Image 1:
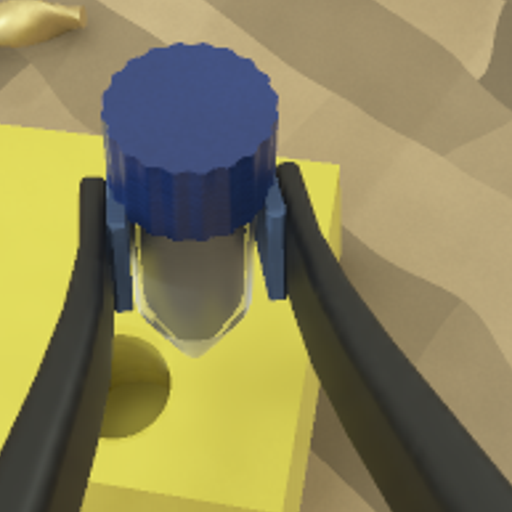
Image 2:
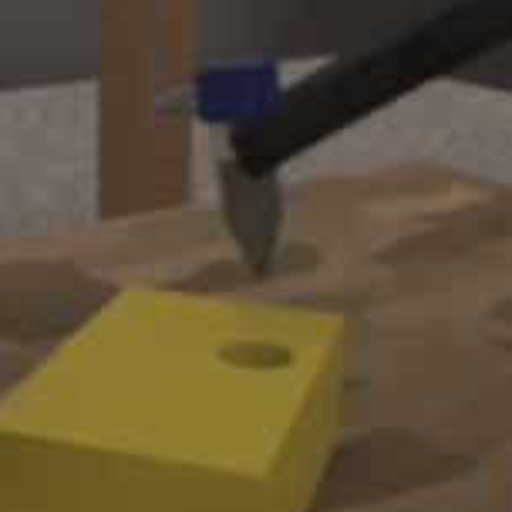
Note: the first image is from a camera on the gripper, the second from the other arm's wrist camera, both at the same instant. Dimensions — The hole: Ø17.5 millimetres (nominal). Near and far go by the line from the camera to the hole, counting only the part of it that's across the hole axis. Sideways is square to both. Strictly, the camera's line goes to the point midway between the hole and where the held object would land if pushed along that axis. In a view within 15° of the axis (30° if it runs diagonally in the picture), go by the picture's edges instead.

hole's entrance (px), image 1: x=115, y=383
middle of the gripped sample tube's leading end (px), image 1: x=194, y=346
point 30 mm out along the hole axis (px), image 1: x=79, y=307
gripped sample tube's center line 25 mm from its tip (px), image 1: x=192, y=246
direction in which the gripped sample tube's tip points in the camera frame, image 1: [0.00, 0.63, 0.78]
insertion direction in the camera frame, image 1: [0.10, 0.49, 0.87]
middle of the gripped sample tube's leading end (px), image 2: x=261, y=277
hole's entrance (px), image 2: x=257, y=351
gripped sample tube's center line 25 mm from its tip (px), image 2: x=249, y=177
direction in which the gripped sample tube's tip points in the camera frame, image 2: [0.12, 0.99, 0.12]
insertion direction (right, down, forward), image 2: [-0.04, 0.97, 0.23]
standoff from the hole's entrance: 13.4 mm
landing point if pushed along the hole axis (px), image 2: x=259, y=328
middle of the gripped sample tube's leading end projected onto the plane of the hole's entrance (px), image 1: x=204, y=377
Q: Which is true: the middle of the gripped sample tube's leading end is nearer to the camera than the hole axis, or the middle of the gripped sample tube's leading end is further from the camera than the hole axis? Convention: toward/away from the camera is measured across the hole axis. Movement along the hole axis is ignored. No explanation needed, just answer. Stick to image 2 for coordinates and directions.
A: further
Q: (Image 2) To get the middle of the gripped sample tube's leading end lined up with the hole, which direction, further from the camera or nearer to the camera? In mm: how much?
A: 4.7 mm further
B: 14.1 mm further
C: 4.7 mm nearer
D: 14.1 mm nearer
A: D
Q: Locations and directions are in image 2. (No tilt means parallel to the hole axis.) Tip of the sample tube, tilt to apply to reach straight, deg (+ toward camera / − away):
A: -6°
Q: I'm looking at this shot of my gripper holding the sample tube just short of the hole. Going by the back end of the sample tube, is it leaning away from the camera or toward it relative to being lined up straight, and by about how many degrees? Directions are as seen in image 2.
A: Away from the camera, 6°
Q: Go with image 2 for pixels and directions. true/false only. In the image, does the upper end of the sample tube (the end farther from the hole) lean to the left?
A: true
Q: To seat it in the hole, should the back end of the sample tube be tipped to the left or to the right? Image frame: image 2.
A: right
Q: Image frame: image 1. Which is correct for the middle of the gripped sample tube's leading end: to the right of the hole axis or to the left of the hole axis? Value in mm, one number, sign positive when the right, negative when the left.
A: 13.3
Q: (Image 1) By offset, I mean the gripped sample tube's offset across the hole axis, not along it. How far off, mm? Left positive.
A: -13.3 mm
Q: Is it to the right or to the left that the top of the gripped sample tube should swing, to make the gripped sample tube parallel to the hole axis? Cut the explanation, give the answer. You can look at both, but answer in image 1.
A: left
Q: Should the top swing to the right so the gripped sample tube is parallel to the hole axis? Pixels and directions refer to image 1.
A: no
